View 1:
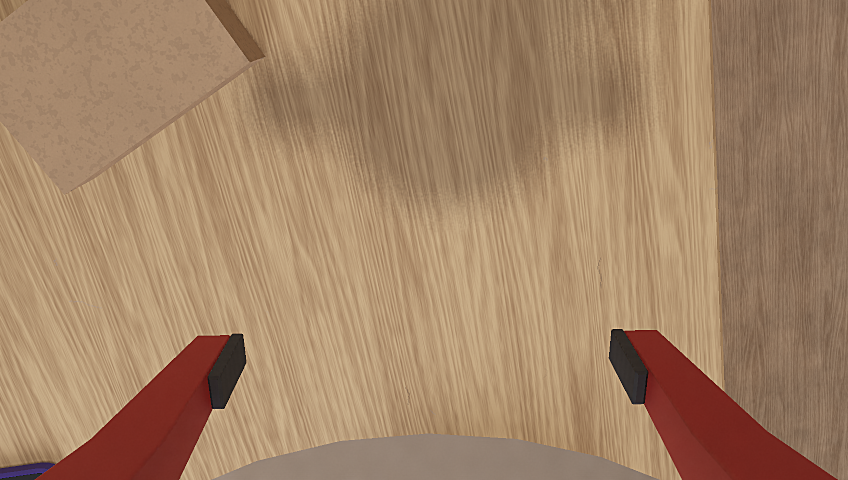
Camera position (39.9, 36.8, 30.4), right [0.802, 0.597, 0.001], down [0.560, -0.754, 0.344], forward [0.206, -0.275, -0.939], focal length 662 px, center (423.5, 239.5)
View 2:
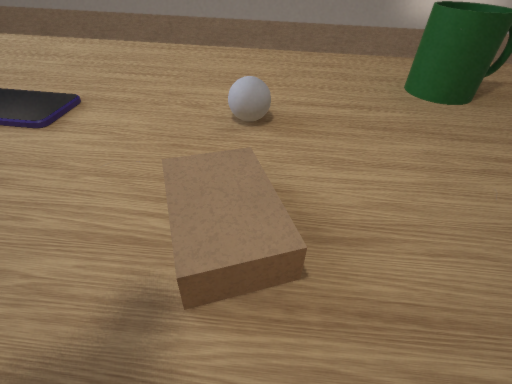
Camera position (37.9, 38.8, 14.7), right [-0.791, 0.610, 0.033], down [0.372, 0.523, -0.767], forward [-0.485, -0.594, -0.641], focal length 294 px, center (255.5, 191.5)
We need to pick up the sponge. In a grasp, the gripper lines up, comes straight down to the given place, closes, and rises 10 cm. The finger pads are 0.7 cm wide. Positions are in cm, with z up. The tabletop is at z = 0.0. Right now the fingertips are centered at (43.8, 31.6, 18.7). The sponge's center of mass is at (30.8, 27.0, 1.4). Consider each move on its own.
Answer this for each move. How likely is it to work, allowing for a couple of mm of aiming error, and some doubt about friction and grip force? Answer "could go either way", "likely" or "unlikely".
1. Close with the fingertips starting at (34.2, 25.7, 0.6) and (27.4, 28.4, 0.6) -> likely
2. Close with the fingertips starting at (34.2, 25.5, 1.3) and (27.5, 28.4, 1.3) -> likely
